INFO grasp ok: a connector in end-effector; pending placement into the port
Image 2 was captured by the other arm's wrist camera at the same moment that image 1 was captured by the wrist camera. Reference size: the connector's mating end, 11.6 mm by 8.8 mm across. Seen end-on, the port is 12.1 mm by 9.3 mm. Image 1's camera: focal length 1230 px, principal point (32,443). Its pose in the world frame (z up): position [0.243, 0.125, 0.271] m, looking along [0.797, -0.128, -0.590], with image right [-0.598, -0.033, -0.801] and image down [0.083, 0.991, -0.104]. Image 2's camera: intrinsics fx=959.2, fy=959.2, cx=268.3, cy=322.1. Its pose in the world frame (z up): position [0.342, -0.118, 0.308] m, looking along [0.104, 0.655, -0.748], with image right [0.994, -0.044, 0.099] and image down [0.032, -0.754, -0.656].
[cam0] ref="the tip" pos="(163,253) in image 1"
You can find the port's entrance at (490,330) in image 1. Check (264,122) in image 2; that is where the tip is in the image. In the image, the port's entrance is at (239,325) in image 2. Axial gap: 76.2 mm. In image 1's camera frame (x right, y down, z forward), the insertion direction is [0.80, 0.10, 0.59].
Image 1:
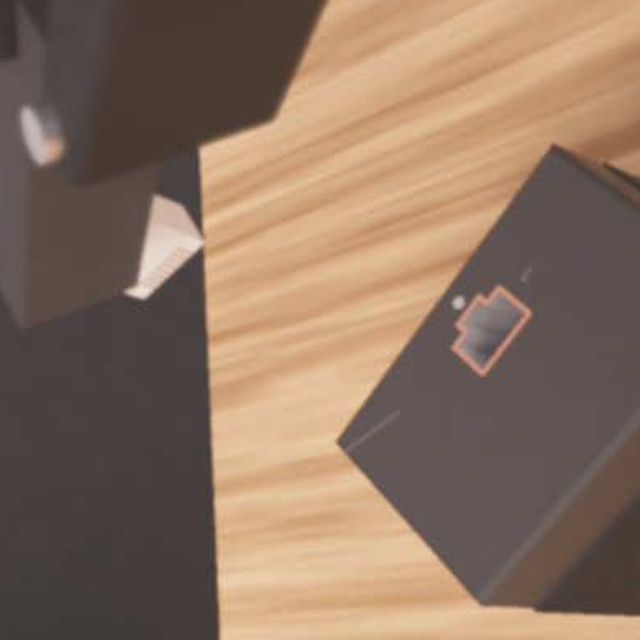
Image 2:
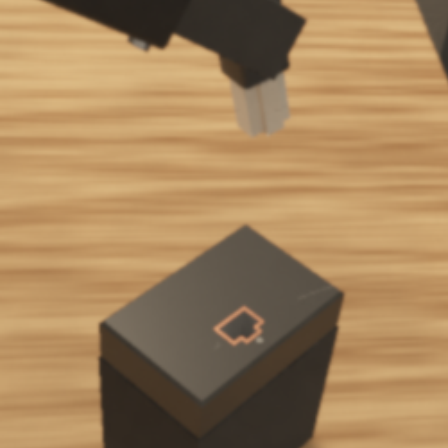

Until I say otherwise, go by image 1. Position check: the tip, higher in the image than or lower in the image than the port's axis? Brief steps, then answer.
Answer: Tip at (163,253), port at (490,330)
Gap along the axis ≈ 76.2 mm
Pushed straight in, it lands at (488,338)
Its miss has a component of 8.3 px toward the bottom of the picture
Scale that way ≈ 5.89 px/mm
Offset = 8.3 / 5.89 = 1.4 mm
=> lower

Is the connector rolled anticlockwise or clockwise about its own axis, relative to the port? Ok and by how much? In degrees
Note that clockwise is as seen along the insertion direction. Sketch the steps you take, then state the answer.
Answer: Across its tip, its midline runs from (134,280) to (194,224)
Matched to the port, that would run from (139,287) to (188,218)
So it's rolled about 13° clockwise
=> clockwise, 13°

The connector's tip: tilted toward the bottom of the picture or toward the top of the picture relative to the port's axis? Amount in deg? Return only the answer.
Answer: down, 3°

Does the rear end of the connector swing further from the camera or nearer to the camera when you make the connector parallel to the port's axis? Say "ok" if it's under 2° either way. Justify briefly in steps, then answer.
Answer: Tip at (163,253)
10 mm back along its center line: (120,237)
If it were straight, that would be at (107,238)
The difference has a component of 10.3 px nearer to the camera
At about 4.71 px/mm, that's 10.3 / 4.71 = 2.2 mm
Its rear end leans asin(2.2 / 10) = 13° that way, so its tip points further from the camera
=> further

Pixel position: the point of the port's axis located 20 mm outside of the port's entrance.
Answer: (419,311)

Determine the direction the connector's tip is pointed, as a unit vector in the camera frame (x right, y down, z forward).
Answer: [0.65, 0.09, 0.76]

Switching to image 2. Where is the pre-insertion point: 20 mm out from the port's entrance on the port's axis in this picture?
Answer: (244,280)

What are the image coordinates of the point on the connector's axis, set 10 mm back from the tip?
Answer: (258,88)

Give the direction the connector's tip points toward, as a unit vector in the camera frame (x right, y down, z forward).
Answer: [0.13, 0.67, 0.73]

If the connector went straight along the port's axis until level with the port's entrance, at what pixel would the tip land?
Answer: (240,322)

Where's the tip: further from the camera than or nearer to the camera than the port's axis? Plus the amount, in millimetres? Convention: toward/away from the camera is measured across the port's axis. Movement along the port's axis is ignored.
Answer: further, 1.4 mm

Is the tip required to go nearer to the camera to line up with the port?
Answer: yes
